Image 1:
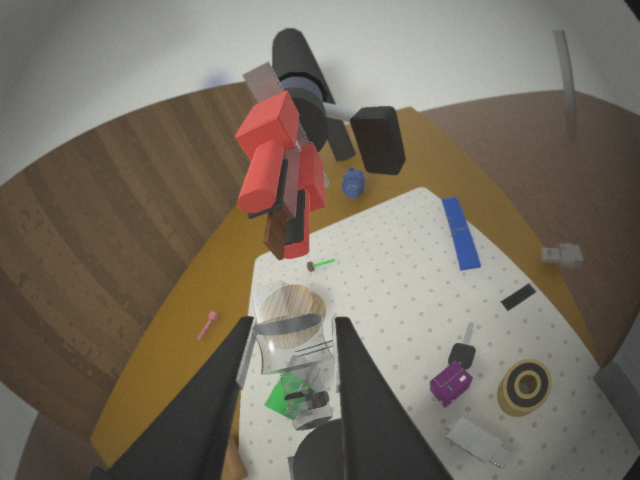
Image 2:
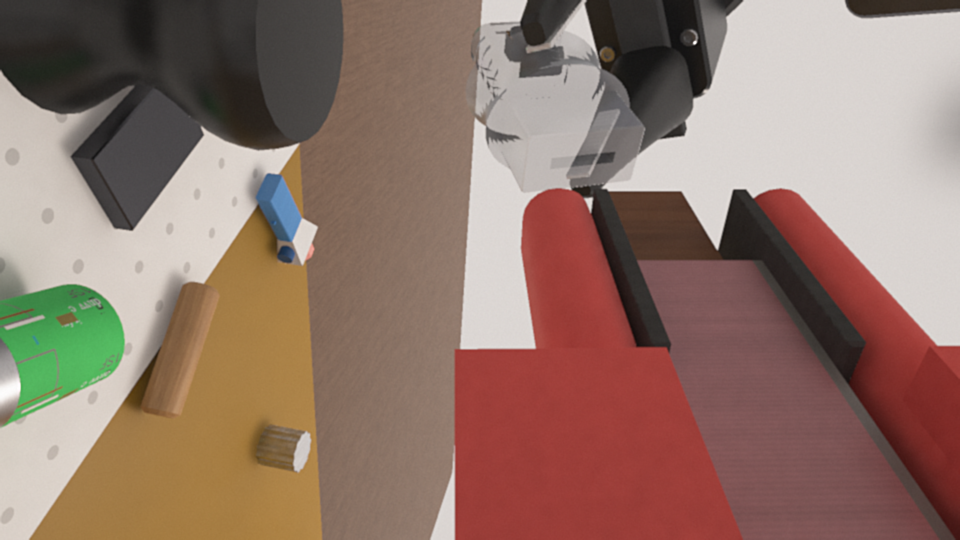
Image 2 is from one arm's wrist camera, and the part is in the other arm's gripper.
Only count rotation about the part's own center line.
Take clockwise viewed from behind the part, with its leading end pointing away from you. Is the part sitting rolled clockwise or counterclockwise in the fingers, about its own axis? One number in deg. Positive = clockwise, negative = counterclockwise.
-21

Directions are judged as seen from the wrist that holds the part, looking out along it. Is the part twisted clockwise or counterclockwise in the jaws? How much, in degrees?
21 degrees counterclockwise

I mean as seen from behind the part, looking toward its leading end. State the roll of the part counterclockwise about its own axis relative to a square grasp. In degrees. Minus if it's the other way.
21

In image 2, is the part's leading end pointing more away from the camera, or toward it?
toward

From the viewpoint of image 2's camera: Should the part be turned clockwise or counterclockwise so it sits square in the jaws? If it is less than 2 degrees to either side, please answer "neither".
counterclockwise
